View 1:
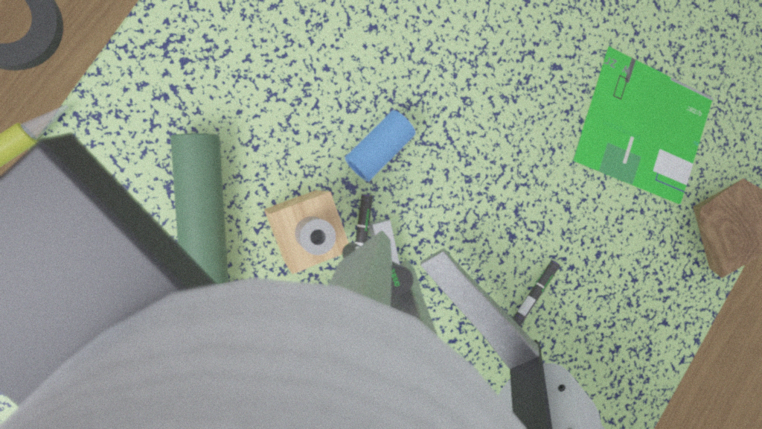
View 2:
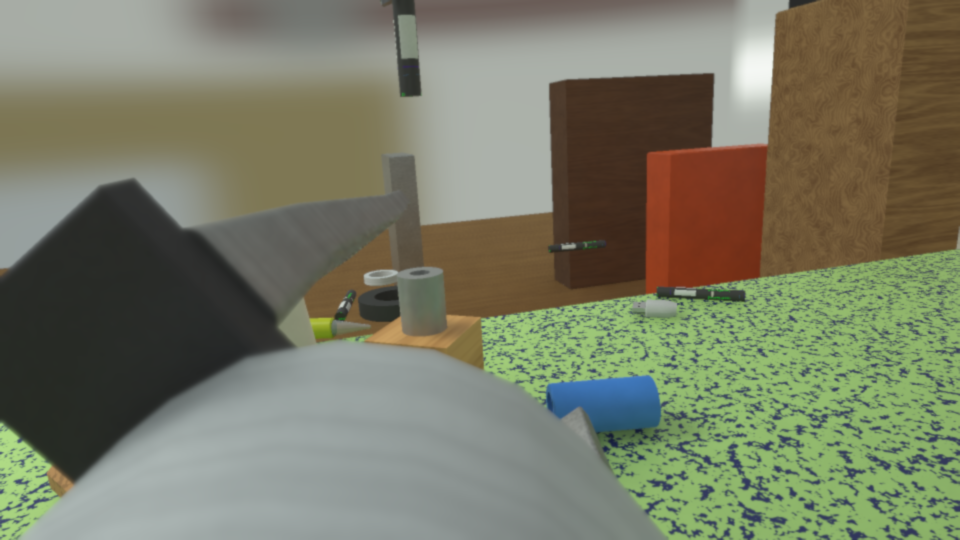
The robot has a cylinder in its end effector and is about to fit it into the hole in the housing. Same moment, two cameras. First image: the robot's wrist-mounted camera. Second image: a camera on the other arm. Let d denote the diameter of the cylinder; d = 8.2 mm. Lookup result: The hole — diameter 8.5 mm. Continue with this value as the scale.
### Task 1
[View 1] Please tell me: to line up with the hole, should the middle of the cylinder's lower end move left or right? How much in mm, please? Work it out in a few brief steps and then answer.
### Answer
Tip at (351, 252), hole at (318, 237)
Gap along the axis ≈ 69.0 mm
Pushed straight in, it lands at (323, 235)
Its miss has a component of 5.0 px right
Scale that way ≈ 1.89 px/mm
Offset = 5.0 / 1.89 = 2.6 mm
So: 2.6 mm left

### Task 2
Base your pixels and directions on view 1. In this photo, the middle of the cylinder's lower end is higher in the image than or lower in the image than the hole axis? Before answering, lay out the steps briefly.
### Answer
Tip at (351, 252), hole at (318, 237)
Gap along the axis ≈ 69.0 mm
Pushed straight in, it lands at (323, 235)
Its miss has a component of 1.8 px up in the image
Scale that way ≈ 1.89 px/mm
Offset = 1.8 / 1.89 = 1.0 mm
So: higher
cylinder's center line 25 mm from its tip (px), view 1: (367, 262)
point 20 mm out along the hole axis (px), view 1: (324, 241)
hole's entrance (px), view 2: (419, 272)
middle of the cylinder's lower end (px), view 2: (410, 96)
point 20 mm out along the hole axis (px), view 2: (415, 224)
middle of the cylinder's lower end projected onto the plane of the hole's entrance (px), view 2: (426, 272)

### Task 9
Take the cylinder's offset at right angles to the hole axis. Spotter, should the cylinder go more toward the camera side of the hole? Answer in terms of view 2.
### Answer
No

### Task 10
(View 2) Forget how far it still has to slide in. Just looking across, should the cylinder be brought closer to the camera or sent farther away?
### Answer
farther away
